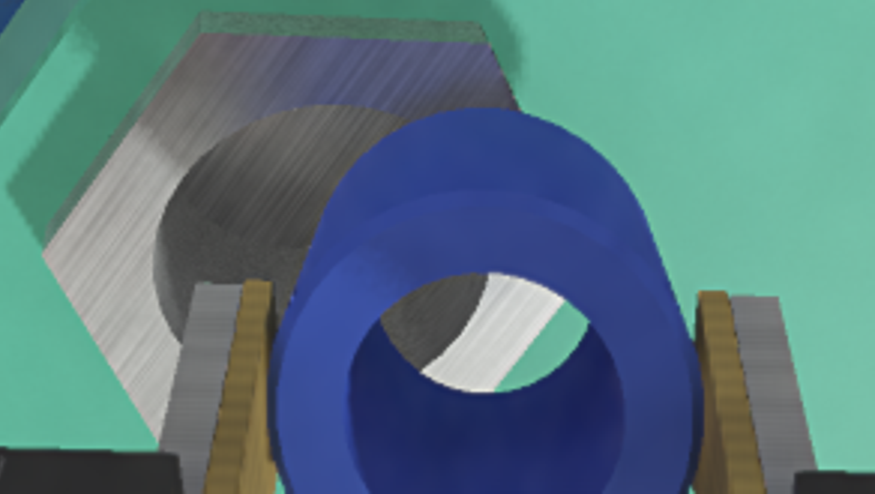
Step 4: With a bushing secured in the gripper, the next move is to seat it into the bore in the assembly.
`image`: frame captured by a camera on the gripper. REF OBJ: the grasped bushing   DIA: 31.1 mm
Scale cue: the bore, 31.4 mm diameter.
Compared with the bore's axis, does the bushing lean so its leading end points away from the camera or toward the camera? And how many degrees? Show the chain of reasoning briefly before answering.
Leading end at (483, 281)
20 mm back along its center line: (483, 370)
If it were straight, that would be at (531, 433)
The difference has a component of 64.2 px toward the camera
At about 11.08 px/mm, that's 64.2 / 11.08 = 5.8 mm
Its rear end leans asin(5.8 / 20) = 17° that way, so its leading end points away from the camera
=> Away, 17 degrees
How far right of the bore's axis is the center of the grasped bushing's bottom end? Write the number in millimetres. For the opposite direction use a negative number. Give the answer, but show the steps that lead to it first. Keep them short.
Leading end at (483, 281), bore at (325, 259)
Gap along the axis ≈ 6.7 mm
Pushed straight in, it lands at (470, 240)
Its miss has a component of 146.3 px right
Scale that way ≈ 10.83 px/mm
Offset = 146.3 / 10.83 = 13.5 mm
=> 13.5
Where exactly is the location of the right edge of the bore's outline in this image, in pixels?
(490, 218)
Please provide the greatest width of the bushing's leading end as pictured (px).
352 px
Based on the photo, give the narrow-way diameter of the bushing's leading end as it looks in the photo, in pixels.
342 px
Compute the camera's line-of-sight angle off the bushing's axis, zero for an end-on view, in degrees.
18 degrees
